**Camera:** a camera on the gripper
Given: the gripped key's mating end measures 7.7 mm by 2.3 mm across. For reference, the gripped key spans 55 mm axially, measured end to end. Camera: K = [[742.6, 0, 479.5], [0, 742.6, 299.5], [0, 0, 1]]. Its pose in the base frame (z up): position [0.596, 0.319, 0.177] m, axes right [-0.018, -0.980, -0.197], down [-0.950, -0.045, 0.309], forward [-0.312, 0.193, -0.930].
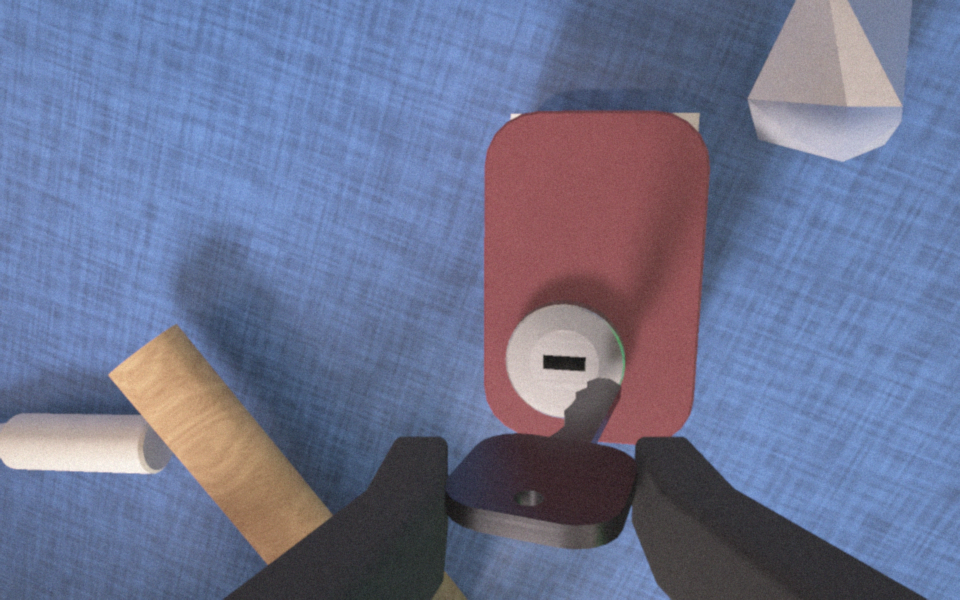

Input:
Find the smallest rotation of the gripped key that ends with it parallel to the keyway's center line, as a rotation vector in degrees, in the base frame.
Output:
[9, 1, -1]
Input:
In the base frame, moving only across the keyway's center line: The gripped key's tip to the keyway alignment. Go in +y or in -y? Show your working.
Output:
Move right ≈ -8.3 mm, along [-0.16, -0.99, 0.01]
Move away from the camera ≈ -1.3 mm, along [-0.98, 0.16, 0.09]
y: -8.3 × -0.99 + -1.3 × 0.16 = 8.0 mm
=> +y
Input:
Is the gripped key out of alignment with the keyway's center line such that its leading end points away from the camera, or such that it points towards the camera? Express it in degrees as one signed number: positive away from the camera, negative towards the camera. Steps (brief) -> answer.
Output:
Leading end at [604, 383]
50 mm back along its center line: [528, 509]
If it were straight, that would be at [588, 512]
The difference has a component of 13.5 px away from the camera
At about 6.96 px/mm, that's 13.5 / 6.96 = 1.9 mm
Its rear end leans asin(1.9 / 50) = 2° that way, so its leading end points towards the camera
=> -2
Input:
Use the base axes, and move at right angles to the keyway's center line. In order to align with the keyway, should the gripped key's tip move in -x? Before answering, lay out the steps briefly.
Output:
Move right ≈ -8.3 mm, along [-0.16, -0.99, 0.01]
Move away from the camera ≈ -1.3 mm, along [-0.98, 0.16, 0.09]
x: -8.3 × -0.16 + -1.3 × -0.98 = 2.6 mm
=> No
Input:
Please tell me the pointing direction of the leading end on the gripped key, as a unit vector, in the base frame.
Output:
[-0.08, -0.16, -0.98]
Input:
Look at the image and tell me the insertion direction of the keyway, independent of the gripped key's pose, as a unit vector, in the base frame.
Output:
[-0.09, 0.00, -1.00]
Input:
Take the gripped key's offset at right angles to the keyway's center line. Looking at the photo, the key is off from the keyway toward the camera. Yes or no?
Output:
No
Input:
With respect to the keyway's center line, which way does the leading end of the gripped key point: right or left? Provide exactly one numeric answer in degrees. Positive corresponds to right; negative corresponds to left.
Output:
+9
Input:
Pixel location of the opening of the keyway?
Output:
[564, 363]
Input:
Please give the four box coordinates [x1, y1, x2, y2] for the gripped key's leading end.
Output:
[597, 377, 610, 389]
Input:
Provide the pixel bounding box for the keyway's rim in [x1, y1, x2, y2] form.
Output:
[542, 354, 585, 371]
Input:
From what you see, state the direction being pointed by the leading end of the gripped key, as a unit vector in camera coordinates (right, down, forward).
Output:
[0.35, -0.23, 0.91]
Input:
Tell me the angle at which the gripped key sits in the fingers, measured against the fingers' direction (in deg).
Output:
20°
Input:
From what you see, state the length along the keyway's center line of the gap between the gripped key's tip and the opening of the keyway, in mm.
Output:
3.3 mm
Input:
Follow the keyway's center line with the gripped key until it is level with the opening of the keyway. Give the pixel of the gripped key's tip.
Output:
[604, 378]
